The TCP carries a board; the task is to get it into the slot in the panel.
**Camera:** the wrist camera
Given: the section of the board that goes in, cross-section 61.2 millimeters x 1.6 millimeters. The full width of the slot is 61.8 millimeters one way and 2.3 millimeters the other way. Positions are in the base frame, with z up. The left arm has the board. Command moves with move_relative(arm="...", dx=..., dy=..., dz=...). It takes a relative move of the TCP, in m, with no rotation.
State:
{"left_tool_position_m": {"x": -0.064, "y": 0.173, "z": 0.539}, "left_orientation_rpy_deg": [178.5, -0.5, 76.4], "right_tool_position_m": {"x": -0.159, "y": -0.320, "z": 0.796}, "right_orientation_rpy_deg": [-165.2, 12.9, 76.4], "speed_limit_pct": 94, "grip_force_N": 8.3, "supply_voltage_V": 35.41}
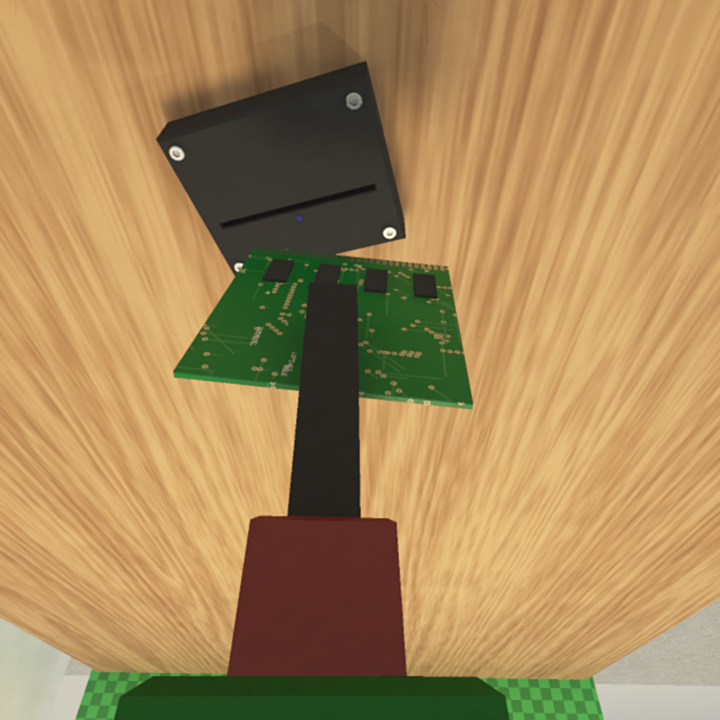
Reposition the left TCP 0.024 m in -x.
move_relative(arm="left", dx=-0.024, dy=0.000, dz=0.000)
